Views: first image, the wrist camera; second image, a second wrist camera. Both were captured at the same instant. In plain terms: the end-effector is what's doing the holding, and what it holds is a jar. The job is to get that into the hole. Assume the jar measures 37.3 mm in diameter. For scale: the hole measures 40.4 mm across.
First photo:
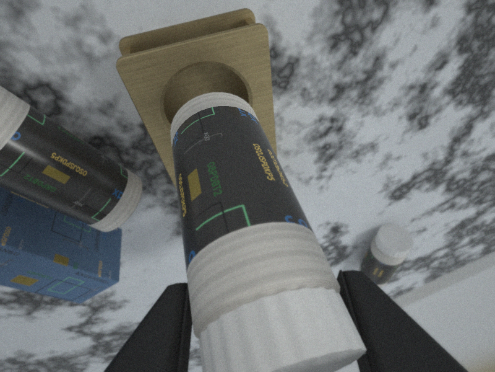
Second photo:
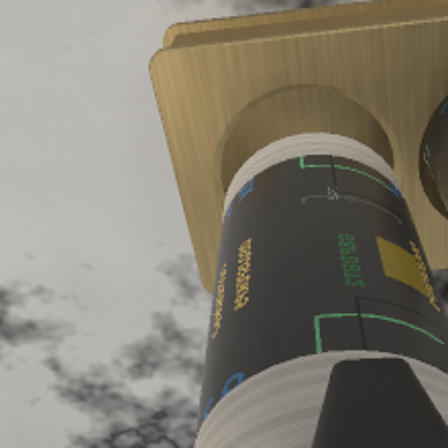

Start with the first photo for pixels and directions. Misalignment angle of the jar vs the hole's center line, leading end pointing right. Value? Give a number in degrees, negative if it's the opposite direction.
0
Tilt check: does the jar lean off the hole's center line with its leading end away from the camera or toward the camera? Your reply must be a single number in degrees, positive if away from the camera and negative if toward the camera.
0
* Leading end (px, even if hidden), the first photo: (214,130)
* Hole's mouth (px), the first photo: (208,107)
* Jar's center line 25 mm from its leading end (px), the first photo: (226,169)
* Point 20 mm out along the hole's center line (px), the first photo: (215,132)
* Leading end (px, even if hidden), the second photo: (314,213)
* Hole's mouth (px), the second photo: (308,176)
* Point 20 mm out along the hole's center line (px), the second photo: (312,219)
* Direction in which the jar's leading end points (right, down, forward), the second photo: [-0.07, -0.55, 0.83]
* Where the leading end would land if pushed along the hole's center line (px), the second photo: (310,176)
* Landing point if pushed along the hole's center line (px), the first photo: (208,108)
